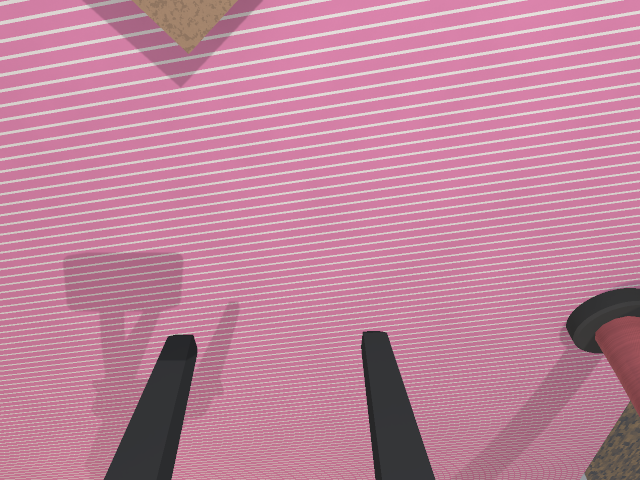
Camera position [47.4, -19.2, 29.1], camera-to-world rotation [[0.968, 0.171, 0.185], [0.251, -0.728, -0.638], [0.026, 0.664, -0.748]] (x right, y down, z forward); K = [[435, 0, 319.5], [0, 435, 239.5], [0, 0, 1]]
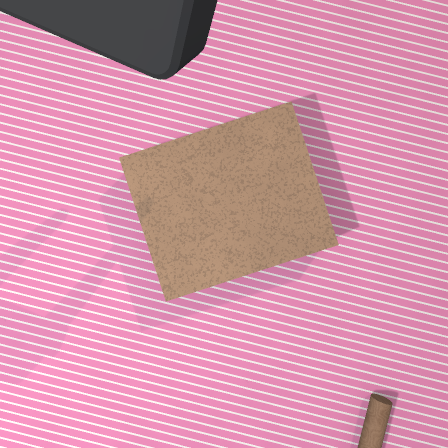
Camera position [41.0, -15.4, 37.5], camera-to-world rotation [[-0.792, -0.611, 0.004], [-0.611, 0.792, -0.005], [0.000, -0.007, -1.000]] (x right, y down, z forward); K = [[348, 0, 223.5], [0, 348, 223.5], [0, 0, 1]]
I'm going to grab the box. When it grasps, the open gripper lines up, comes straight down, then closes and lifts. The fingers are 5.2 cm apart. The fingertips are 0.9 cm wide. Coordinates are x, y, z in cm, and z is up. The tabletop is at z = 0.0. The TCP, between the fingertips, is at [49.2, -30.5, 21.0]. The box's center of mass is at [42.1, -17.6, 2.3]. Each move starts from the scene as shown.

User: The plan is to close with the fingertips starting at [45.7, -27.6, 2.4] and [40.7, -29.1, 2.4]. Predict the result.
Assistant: It slips out as the fingers close.

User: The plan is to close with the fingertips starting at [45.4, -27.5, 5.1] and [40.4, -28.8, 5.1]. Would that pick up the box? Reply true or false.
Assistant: false
